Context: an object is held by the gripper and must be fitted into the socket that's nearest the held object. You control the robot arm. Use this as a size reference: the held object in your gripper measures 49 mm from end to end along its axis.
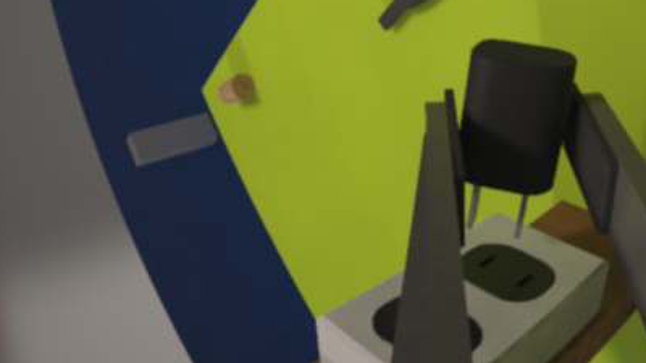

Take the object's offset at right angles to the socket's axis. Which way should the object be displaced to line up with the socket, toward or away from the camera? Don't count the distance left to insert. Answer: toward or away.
toward
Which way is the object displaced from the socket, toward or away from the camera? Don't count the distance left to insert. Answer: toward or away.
away
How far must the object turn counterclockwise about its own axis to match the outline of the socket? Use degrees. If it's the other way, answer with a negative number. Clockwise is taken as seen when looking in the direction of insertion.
-28
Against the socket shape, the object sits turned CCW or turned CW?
CCW
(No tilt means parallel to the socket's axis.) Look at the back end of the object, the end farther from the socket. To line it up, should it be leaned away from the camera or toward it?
Toward it
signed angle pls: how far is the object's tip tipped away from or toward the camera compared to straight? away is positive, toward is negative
-7°
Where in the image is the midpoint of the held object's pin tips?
(494, 228)
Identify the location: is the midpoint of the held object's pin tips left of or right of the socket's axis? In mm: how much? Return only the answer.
Left, 4 mm
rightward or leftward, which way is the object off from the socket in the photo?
leftward
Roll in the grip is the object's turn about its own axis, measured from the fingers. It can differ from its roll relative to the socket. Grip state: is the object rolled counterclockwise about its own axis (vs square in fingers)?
No
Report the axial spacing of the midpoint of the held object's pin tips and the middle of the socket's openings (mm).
12 mm
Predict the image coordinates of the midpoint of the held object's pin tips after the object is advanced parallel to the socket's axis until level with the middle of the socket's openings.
(490, 262)
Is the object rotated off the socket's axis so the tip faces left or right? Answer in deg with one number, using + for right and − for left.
-5
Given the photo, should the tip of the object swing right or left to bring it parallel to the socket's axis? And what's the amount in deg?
Right, 5°
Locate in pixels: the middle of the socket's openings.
(506, 270)
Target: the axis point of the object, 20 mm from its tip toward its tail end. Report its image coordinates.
(506, 162)
